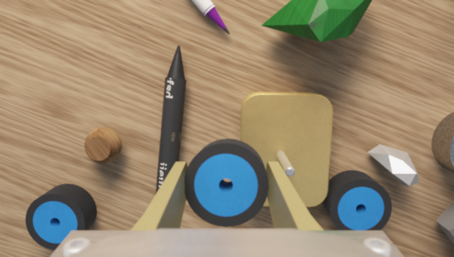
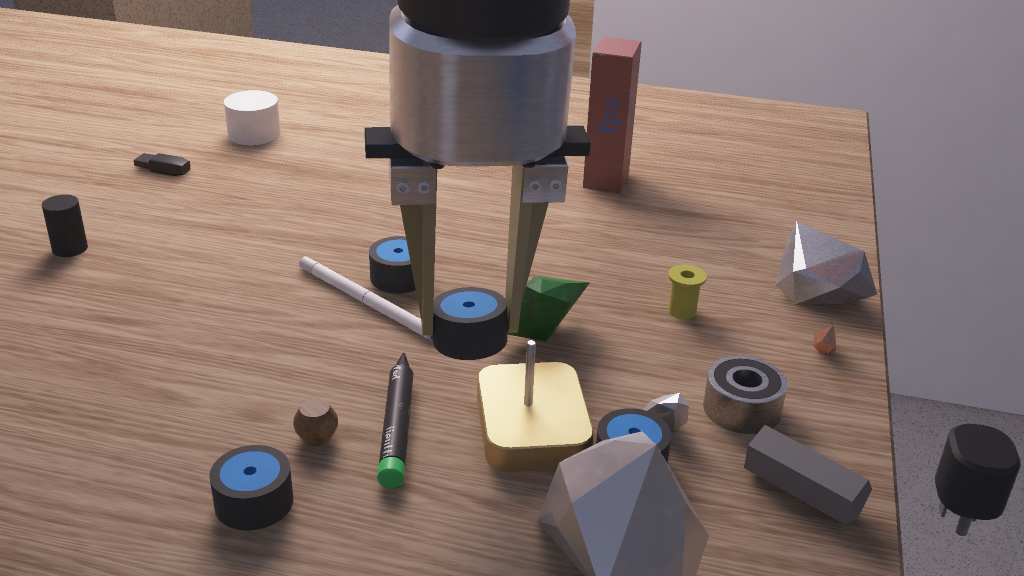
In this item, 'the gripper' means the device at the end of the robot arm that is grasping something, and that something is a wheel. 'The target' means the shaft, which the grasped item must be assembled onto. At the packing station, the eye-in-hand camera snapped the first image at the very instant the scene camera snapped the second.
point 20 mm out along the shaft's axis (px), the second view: (533, 305)
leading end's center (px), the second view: (470, 341)
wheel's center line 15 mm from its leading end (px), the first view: (226, 183)
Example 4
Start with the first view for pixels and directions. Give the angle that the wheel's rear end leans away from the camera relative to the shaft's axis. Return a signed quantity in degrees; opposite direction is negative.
-6
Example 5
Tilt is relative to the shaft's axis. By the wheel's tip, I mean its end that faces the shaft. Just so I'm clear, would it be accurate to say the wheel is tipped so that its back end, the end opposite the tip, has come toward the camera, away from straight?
Yes
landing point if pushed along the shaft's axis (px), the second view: (470, 347)
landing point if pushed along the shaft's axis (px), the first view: (228, 174)
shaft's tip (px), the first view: (290, 172)
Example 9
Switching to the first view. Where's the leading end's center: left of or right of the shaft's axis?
left
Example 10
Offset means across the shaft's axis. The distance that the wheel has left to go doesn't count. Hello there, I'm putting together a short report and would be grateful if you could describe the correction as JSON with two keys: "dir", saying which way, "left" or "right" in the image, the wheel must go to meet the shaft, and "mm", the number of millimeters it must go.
{"dir": "right", "mm": 27}
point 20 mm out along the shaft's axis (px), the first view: (297, 186)
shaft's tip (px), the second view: (531, 342)
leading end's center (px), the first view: (228, 175)
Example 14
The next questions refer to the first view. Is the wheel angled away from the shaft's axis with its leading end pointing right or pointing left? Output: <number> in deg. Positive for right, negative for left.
0
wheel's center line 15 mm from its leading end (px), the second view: (469, 311)
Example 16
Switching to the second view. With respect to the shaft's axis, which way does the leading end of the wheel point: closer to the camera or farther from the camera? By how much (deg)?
closer, 5 deg
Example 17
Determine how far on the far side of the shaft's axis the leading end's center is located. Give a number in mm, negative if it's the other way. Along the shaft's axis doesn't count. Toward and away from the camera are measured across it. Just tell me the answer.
-5
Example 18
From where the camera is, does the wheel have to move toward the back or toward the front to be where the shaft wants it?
back
